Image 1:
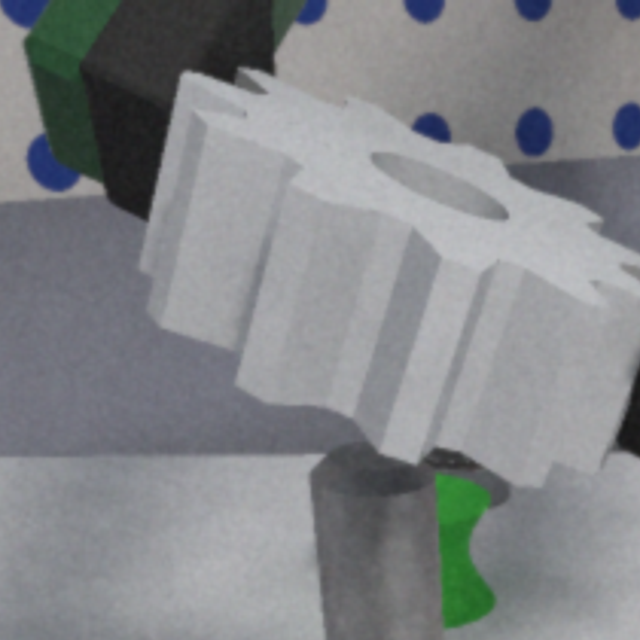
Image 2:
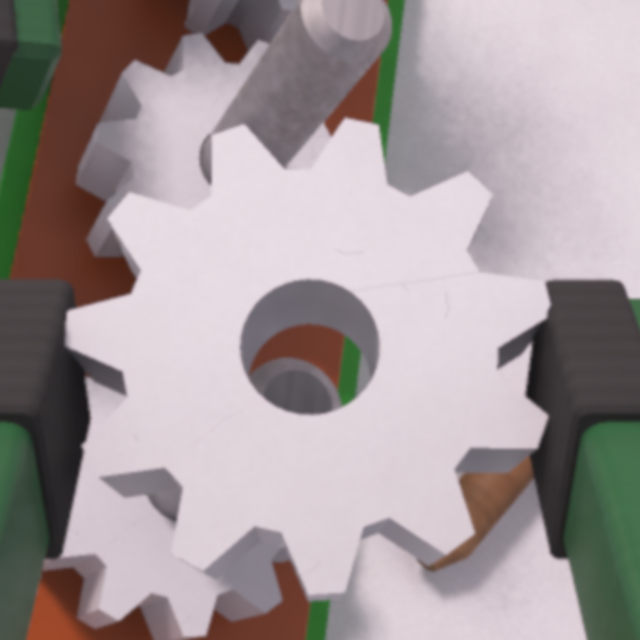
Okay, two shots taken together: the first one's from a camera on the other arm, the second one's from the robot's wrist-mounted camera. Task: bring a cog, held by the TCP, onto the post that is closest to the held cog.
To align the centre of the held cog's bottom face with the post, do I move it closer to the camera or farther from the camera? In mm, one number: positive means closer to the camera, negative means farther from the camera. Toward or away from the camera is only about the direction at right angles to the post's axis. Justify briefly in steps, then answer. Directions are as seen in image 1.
Image 1: leading end at (385, 363), post at (371, 455)
Image 2: leading end at (309, 383), post at (297, 406)
Let g be the gap along the axis, d the offset away from image 1's camera, and s the offset to the right in image 1
s ≈ 2.0 mm
In image 1 it looks 8.7 mm out along the axis: 0.95 g + 0.32 d = 8.7
In image 2 it looks -1.4 mm across the axis (down is positive): 0.96 d - 0.29 s = -1.4
Solving: g = 9.4 mm, d = -0.9 mm
Final answer: -0.9
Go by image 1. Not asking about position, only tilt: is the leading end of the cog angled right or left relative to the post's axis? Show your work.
Leading end at (385, 363)
10 mm back along its center line: (416, 265)
If it were straight, that would be at (378, 255)
The difference has a component of 37.2 px right
At about 10.7 px/mm, that's 37.2 / 10.7 = 3.5 mm
Its rear end leans asin(3.5 / 10) = 20° that way, so its leading end points left
Final answer: left
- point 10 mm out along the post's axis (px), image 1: (364, 355)
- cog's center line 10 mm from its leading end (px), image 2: (309, 363)
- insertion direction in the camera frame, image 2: [-0.35, 0.23, 0.91]
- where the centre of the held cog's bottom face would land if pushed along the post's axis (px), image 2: (280, 403)
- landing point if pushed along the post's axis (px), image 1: (391, 458)
